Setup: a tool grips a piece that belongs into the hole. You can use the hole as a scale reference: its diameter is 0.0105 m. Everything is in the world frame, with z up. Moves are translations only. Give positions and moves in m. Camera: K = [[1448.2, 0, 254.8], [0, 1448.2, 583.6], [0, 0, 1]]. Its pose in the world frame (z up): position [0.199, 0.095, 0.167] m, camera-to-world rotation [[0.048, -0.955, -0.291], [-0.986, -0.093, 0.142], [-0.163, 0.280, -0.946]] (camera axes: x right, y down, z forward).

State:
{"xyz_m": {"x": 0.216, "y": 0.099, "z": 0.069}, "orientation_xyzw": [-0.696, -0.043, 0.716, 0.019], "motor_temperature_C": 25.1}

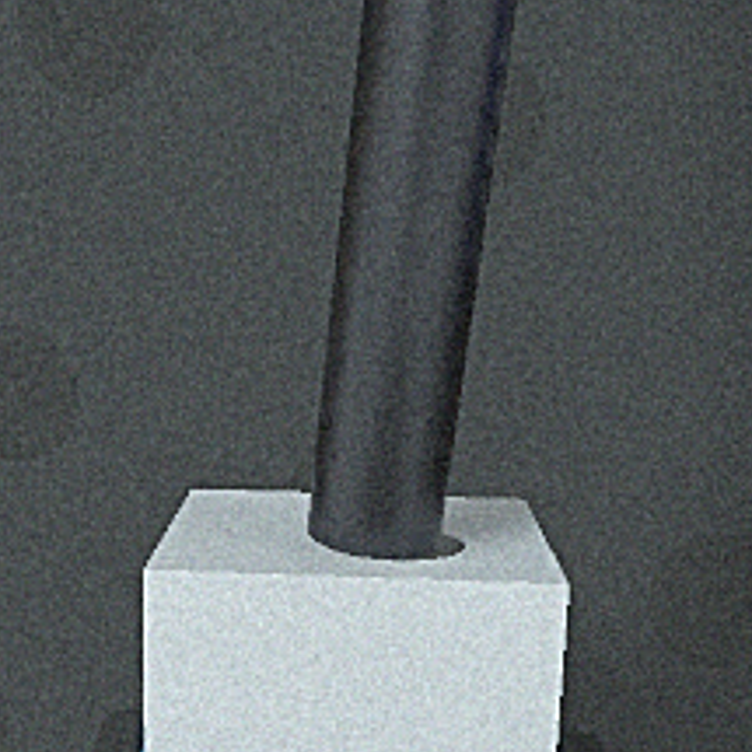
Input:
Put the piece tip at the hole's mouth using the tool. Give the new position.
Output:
{"x": 0.215, "y": 0.098, "z": 0.068}
